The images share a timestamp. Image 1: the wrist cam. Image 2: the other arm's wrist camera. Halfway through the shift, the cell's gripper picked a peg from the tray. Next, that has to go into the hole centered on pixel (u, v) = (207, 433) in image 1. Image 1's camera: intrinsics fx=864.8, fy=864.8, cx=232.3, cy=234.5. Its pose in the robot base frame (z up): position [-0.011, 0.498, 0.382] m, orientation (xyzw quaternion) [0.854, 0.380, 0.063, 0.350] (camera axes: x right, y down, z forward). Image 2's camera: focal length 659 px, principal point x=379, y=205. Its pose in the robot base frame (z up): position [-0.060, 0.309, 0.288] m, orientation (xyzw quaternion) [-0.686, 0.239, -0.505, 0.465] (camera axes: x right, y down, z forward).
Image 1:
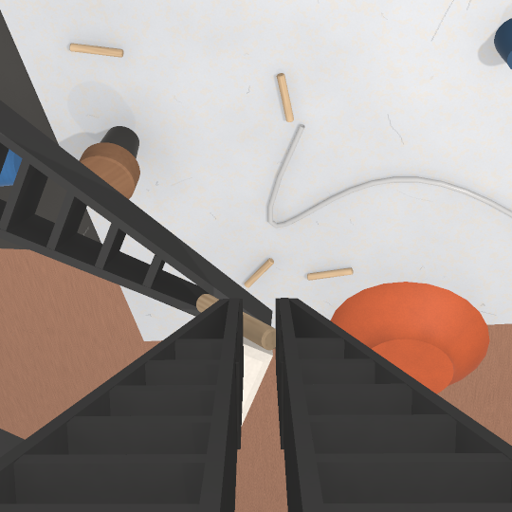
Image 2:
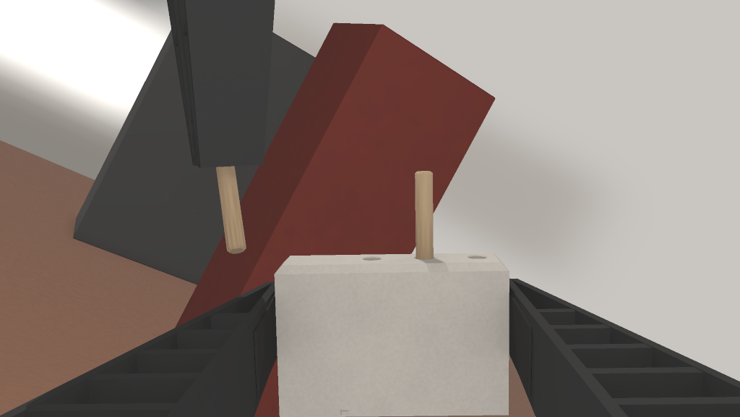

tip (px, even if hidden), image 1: x=204, y=302
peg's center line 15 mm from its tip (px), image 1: x=239, y=321
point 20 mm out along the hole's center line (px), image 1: x=202, y=476
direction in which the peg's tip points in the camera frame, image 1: [-0.48, -0.18, 0.86]
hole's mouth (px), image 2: x=372, y=258
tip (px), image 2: x=236, y=251
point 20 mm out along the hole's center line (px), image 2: x=370, y=174
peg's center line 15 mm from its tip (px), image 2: x=228, y=189
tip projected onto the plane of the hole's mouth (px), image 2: x=237, y=271
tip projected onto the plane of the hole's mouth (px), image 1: x=205, y=296
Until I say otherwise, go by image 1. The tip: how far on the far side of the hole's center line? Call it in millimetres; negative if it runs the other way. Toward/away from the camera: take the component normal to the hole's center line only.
-31.4
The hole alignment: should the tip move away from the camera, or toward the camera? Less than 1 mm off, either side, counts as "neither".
away
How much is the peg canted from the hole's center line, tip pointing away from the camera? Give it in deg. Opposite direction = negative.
5.6
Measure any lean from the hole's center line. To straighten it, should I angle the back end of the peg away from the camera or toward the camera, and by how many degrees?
Away from the camera, 5.6 degrees
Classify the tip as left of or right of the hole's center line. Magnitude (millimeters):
5.0 mm left
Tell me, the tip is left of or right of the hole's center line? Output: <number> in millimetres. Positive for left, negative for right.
5.0
